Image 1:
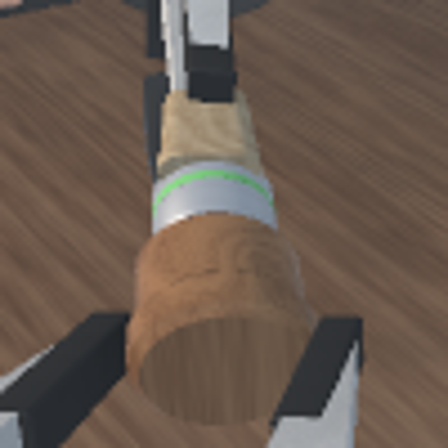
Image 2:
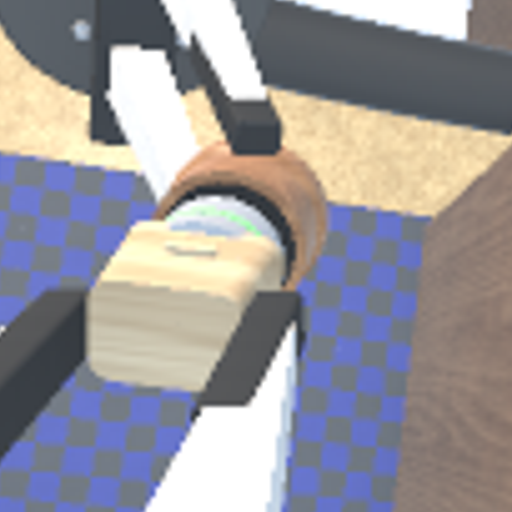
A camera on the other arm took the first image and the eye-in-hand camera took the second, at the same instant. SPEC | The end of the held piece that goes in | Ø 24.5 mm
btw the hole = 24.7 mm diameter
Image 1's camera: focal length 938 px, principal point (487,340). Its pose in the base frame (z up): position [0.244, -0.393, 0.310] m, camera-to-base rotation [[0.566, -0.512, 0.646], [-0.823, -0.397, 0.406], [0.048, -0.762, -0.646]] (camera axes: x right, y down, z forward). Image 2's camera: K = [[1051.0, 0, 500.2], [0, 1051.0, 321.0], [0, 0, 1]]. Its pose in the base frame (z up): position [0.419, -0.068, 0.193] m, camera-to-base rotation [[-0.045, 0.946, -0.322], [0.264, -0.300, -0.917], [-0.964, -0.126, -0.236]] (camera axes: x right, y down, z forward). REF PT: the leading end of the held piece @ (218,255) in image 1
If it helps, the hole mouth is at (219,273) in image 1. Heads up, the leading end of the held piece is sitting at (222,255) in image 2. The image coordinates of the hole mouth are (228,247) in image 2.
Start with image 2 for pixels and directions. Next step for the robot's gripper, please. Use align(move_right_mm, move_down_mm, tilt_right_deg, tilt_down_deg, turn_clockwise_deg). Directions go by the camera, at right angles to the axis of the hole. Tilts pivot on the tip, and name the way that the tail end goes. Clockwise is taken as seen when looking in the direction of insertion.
align(0.1, 0.0, 0, 0, 0)
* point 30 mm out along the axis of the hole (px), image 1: (211,177)
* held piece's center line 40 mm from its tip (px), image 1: (209,134)
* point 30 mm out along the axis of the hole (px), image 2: (191,301)
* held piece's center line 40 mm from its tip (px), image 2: (165,337)
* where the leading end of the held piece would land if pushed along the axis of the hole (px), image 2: (227,247)
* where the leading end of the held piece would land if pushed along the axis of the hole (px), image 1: (219,272)
